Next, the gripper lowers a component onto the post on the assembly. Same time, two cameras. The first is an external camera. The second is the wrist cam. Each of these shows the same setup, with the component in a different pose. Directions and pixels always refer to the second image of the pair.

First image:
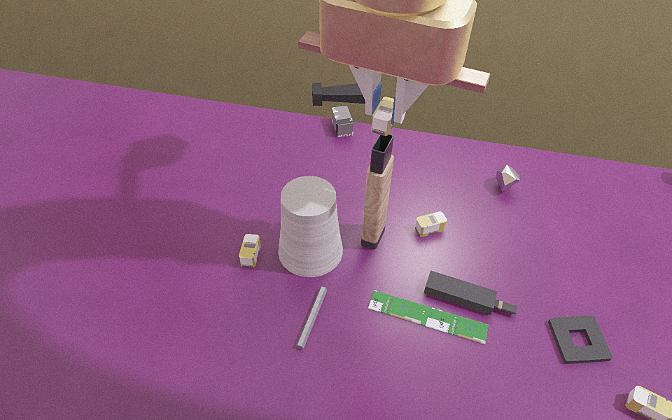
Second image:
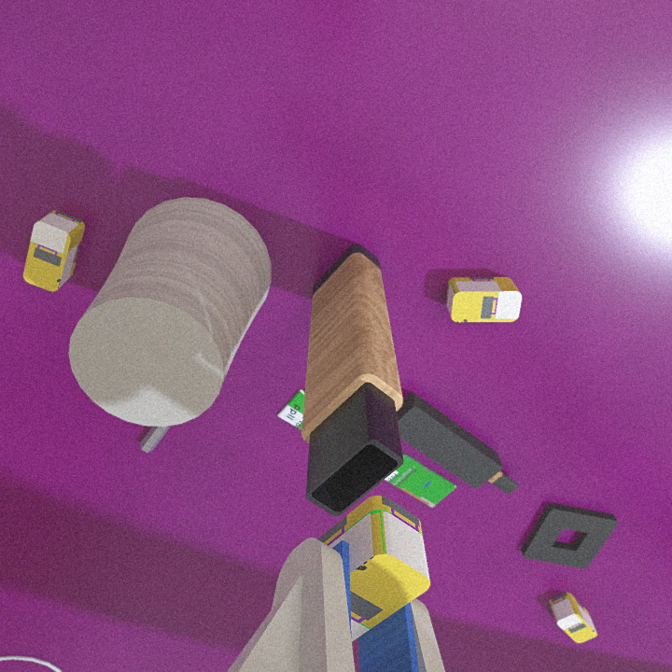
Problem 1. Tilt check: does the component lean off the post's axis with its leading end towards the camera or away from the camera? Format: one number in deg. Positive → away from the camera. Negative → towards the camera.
0

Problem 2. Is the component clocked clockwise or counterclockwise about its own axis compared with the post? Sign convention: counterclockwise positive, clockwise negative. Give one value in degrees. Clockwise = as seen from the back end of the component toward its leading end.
0

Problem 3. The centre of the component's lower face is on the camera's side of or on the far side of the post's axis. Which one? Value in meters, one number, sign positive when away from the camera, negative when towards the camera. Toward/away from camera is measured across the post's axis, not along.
0.000

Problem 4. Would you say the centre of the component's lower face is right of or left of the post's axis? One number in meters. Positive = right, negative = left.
0.000
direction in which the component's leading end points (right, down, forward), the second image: [0.00, -0.49, 0.87]

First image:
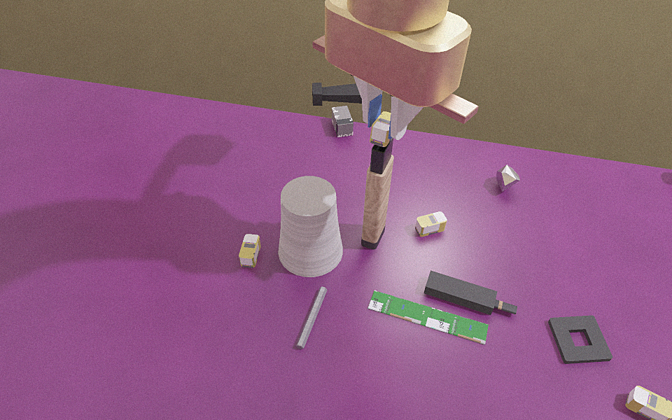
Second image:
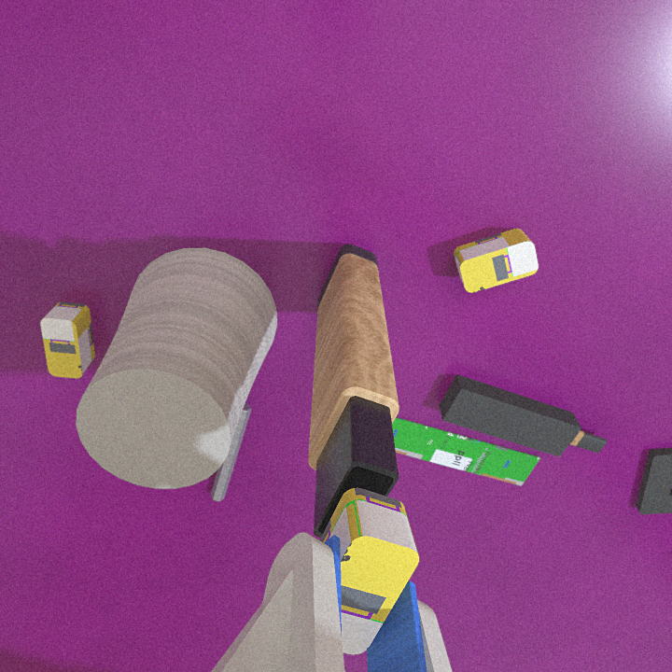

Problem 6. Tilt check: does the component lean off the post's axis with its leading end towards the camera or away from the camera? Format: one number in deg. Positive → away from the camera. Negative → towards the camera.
8

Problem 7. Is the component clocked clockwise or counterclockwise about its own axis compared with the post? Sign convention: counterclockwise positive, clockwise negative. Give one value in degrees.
-1

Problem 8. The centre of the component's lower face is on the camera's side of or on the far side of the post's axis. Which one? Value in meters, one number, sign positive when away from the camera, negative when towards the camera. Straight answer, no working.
0.003

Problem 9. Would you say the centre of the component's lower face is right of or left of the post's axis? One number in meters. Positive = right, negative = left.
-0.001
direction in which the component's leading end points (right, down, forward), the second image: [-0.08, -0.36, 0.93]

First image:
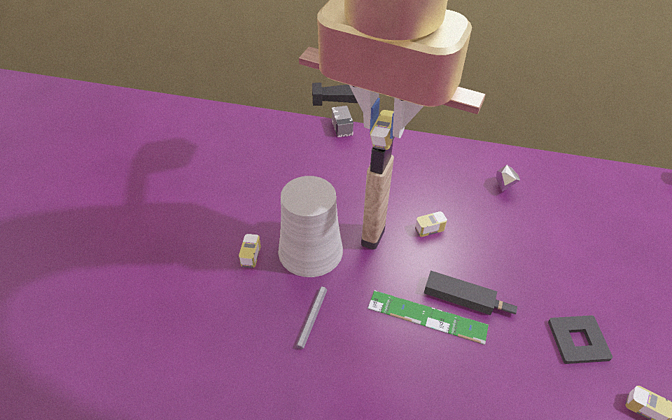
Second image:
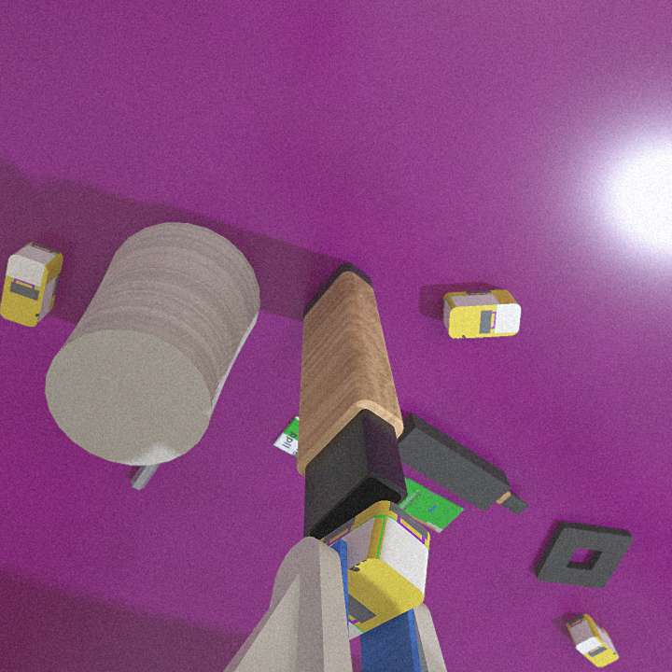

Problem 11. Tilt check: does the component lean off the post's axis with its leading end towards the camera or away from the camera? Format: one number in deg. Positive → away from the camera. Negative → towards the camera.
-1

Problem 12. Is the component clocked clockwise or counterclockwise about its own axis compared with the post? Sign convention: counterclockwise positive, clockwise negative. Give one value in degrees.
-2

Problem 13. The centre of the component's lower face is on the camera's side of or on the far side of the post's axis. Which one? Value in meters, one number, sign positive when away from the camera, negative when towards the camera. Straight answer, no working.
0.001

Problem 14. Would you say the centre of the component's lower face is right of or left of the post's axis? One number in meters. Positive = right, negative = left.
0.002
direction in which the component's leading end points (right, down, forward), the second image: [0.22, -0.48, 0.85]

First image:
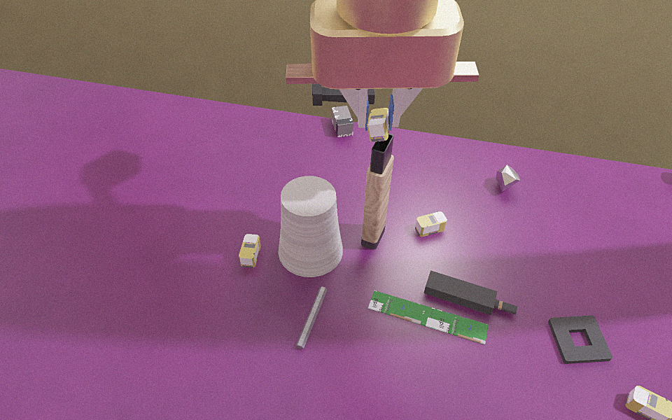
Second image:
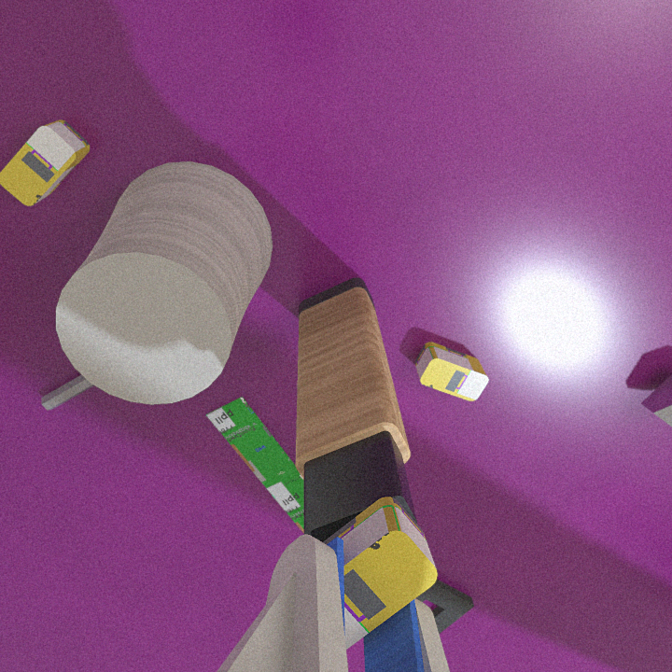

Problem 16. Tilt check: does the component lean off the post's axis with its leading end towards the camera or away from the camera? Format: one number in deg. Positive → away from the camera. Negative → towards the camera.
19

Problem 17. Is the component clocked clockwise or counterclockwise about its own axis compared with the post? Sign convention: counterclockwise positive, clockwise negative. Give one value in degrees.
13

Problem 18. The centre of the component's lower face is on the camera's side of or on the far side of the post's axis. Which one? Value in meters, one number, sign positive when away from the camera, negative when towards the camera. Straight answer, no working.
-0.002

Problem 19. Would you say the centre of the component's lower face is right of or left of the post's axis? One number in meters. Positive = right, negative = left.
-0.001
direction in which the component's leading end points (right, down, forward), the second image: [-0.03, -0.17, 0.99]
